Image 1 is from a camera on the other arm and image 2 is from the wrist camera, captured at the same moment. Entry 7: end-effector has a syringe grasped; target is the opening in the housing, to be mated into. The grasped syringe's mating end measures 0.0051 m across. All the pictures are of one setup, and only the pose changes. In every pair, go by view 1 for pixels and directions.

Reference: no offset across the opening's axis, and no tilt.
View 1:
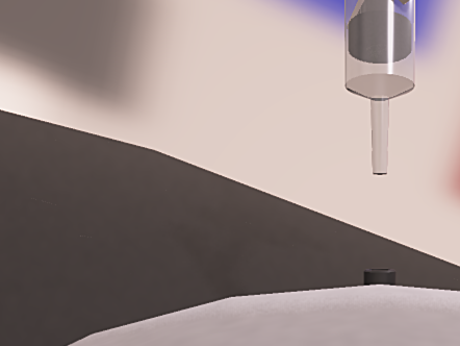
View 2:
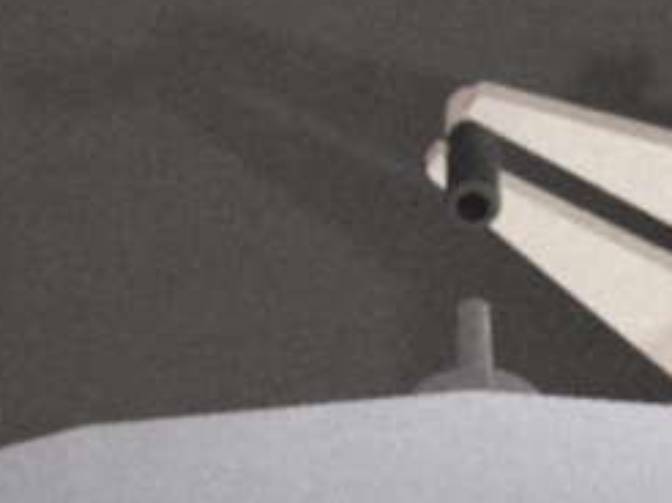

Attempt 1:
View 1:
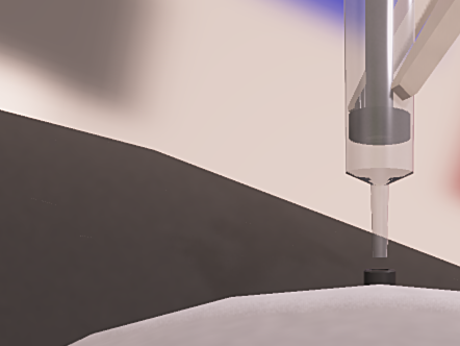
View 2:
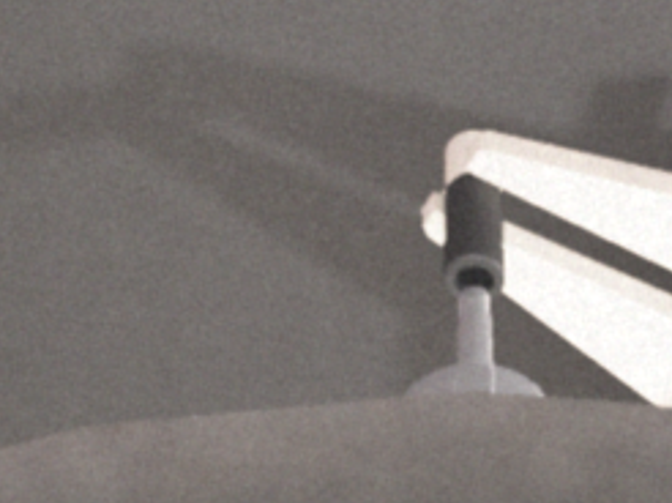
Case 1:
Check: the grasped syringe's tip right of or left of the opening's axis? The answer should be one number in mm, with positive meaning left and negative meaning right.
0
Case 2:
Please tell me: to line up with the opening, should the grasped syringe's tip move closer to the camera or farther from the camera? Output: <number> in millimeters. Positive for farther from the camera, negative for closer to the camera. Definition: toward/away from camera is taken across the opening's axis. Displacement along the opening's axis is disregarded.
0
